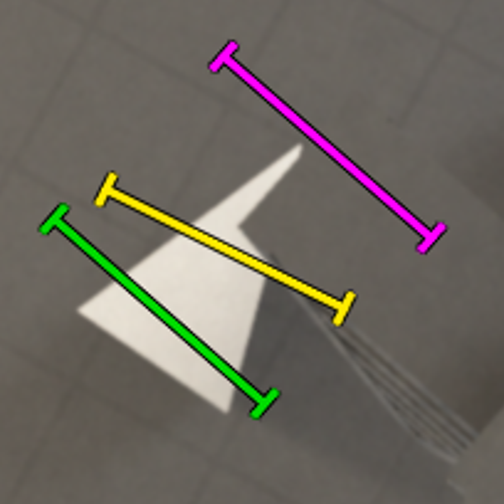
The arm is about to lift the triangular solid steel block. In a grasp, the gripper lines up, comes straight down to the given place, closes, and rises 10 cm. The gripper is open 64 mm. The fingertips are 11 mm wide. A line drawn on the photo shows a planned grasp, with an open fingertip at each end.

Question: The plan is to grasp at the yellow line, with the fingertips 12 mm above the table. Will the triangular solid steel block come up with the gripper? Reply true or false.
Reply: true
